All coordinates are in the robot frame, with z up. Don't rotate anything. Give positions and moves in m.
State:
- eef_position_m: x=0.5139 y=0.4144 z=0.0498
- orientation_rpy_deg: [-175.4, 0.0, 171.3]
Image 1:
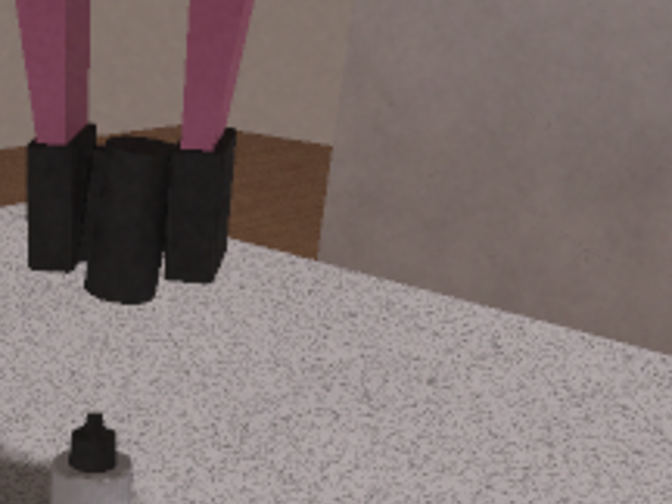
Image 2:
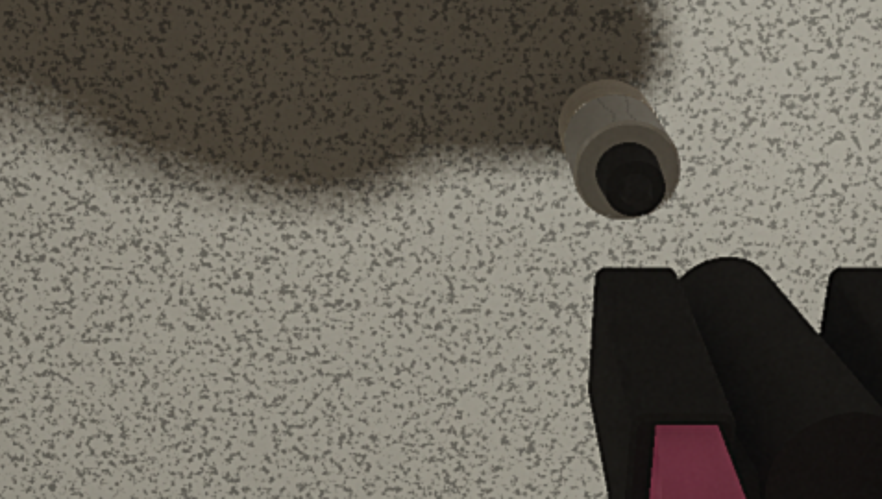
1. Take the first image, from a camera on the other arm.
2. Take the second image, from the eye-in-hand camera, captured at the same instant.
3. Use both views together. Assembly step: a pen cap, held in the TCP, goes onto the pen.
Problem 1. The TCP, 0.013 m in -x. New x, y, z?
x=0.5009 y=0.4144 z=0.0498
